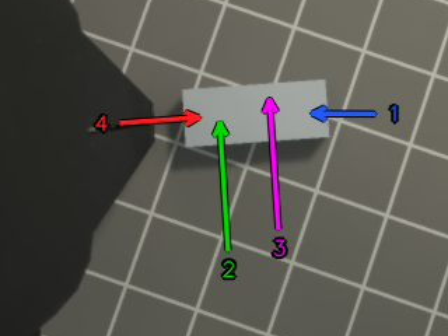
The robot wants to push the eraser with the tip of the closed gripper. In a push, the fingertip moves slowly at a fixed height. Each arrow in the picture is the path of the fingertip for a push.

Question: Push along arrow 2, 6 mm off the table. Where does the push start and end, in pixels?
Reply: From (227, 249) to (219, 123)

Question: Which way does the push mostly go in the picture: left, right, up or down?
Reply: up

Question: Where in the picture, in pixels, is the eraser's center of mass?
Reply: (256, 112)

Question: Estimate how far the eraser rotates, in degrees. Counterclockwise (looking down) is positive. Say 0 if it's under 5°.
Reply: -26
